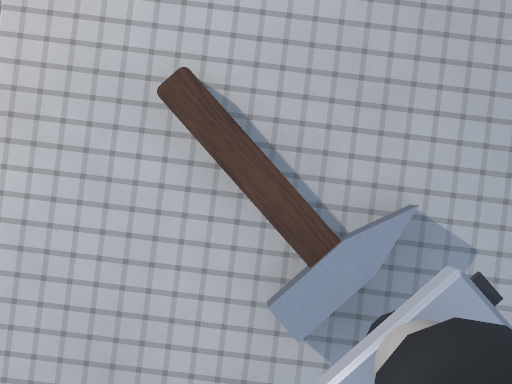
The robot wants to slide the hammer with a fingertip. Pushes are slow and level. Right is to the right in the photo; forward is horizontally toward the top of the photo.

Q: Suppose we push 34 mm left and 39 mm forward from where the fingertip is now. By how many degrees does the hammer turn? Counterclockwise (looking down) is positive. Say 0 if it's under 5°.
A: 0
